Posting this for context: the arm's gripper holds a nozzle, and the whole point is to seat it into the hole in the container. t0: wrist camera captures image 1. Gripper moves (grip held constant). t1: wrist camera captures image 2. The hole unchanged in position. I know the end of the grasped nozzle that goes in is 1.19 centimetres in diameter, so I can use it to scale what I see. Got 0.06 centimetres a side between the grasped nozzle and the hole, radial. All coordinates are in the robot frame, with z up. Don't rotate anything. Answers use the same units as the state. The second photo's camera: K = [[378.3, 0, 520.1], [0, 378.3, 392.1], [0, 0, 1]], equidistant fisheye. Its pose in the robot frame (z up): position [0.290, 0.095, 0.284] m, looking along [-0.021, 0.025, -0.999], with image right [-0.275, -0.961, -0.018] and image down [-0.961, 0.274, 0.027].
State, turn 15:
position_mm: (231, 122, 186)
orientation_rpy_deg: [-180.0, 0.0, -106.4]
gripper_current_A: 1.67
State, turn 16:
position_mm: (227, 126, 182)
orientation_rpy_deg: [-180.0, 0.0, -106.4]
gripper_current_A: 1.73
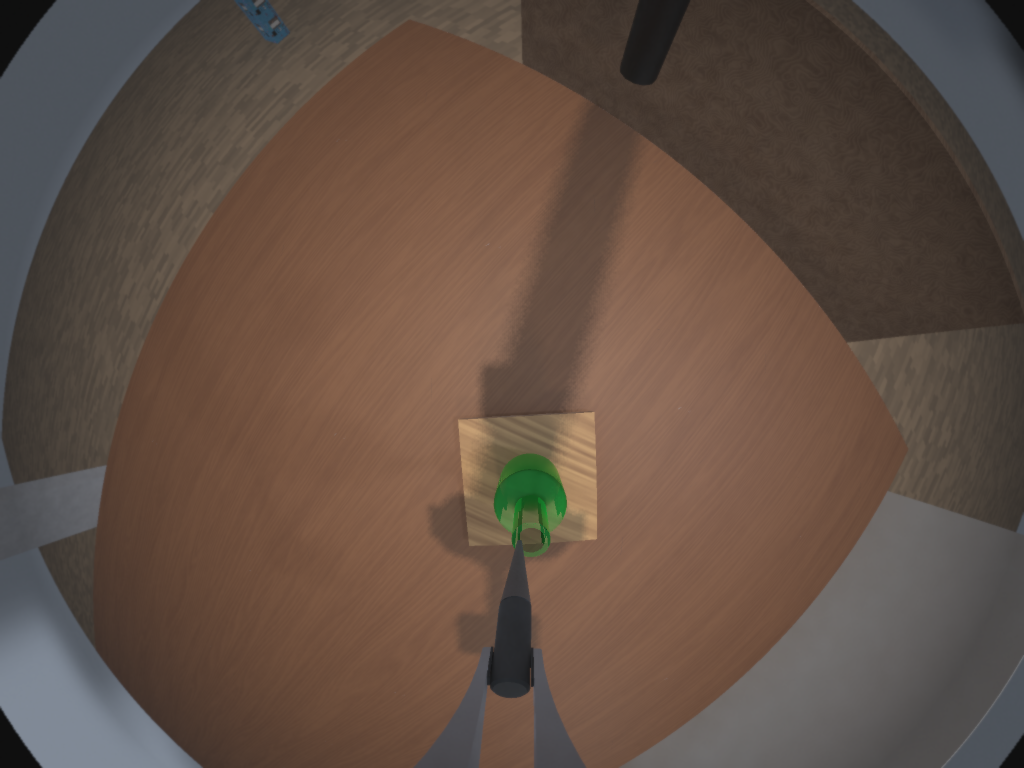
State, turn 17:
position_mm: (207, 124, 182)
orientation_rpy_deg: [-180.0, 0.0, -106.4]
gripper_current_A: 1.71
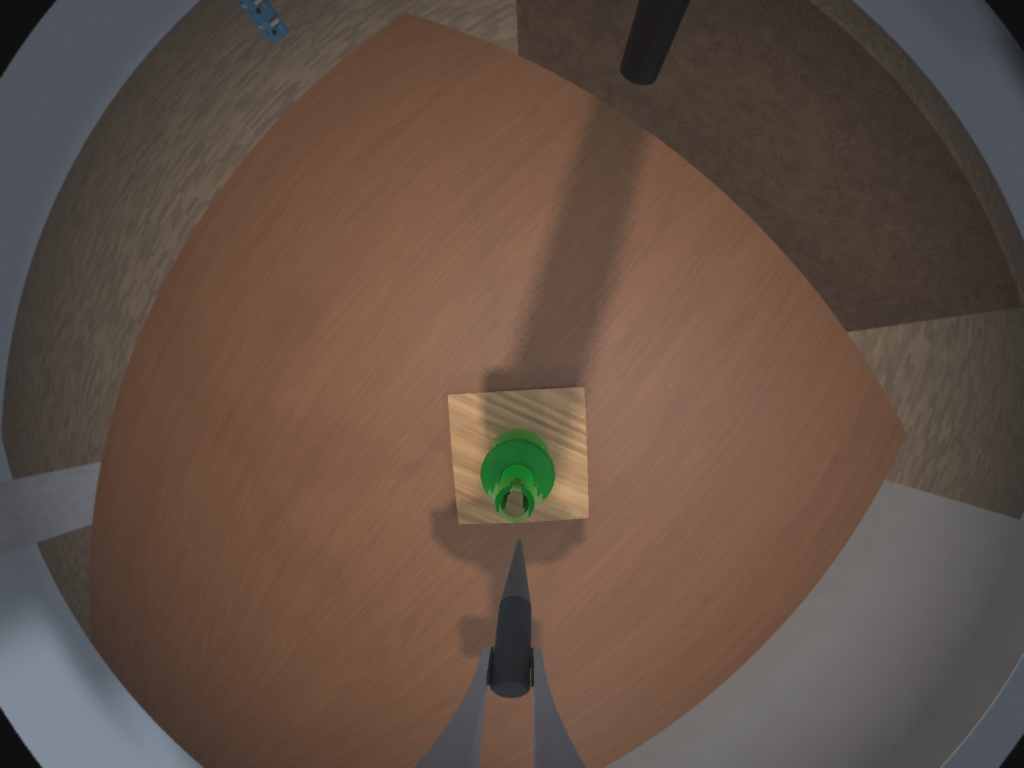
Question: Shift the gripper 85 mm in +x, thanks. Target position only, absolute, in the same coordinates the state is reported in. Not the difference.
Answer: (292, 124, 182)
